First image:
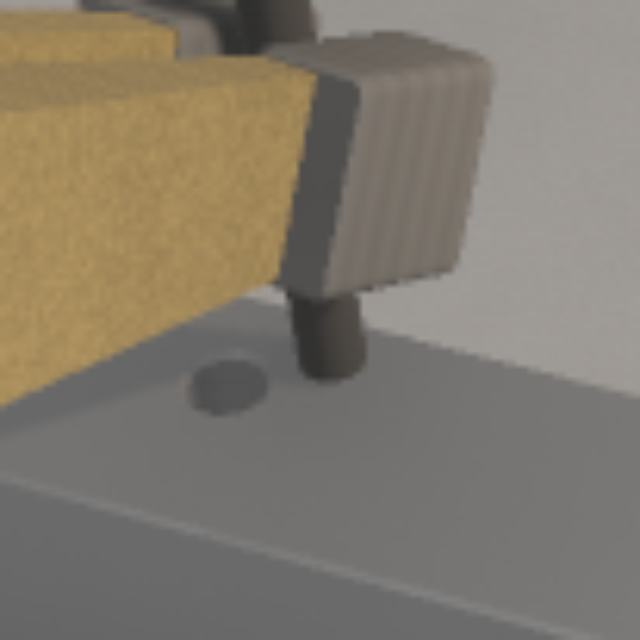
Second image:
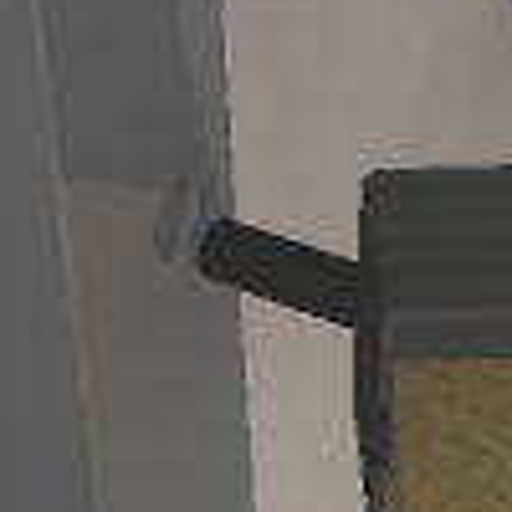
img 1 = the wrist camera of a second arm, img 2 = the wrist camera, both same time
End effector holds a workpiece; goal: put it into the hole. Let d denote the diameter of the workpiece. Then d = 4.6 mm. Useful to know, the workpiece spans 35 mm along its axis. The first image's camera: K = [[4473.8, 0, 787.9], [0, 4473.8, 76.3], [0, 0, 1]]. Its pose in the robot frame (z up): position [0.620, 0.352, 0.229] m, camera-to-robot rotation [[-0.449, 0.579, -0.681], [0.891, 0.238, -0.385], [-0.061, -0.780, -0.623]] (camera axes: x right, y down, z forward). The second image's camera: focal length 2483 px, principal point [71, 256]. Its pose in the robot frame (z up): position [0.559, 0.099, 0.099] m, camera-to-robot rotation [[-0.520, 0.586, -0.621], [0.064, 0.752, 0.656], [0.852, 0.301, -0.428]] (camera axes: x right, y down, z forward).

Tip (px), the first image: [333, 363]
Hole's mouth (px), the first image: [226, 381]
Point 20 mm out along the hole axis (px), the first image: [182, 149]
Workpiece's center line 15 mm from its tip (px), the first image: [304, 191]
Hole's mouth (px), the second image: [176, 217]
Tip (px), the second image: [210, 245]
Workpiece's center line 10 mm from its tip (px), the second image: [335, 289]
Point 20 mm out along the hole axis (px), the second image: [441, 307]
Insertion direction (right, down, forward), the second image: [-0.85, -0.30, 0.43]
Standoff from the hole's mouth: 0.0002 m
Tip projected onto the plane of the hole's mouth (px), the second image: [208, 245]
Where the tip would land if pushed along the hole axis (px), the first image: [334, 365]
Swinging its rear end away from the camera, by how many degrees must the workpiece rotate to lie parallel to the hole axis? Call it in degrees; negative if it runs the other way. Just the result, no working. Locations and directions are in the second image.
0
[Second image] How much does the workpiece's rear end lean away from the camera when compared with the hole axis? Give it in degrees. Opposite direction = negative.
0
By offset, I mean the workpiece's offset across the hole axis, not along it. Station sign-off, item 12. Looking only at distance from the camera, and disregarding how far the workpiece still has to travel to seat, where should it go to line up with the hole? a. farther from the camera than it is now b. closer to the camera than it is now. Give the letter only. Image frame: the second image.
b
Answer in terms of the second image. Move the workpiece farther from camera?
No
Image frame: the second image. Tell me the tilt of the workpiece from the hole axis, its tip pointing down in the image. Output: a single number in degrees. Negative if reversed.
0
